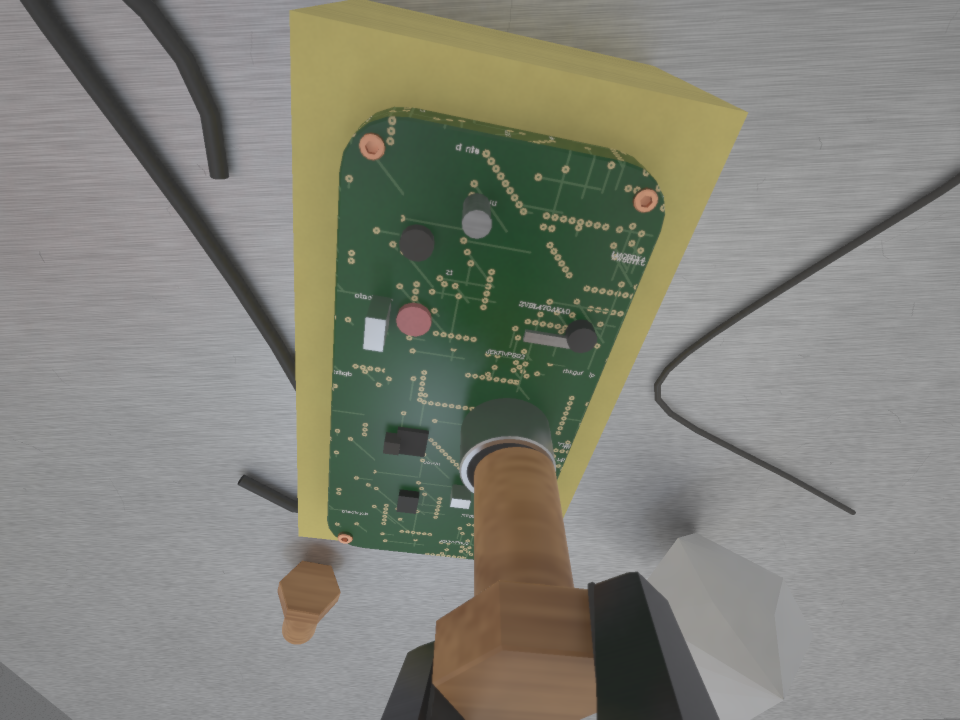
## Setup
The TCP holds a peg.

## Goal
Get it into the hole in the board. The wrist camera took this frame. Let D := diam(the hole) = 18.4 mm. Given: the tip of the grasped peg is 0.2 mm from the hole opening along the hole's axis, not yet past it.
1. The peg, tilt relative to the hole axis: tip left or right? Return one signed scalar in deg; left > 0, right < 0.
0
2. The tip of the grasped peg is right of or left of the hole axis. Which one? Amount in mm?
right, 2 mm
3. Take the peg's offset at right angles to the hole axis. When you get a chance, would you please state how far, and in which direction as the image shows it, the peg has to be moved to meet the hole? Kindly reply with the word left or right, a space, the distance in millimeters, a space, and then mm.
left 2 mm
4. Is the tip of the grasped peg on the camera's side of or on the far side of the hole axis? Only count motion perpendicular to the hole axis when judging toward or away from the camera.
far side
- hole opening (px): (507, 472)
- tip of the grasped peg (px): (514, 475)
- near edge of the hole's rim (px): (505, 443)
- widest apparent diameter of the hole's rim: 82 px
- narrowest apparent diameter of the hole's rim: 56 px
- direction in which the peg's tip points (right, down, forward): [-0.01, -0.59, 0.81]
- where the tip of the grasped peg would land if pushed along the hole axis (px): (514, 475)
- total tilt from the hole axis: 0°
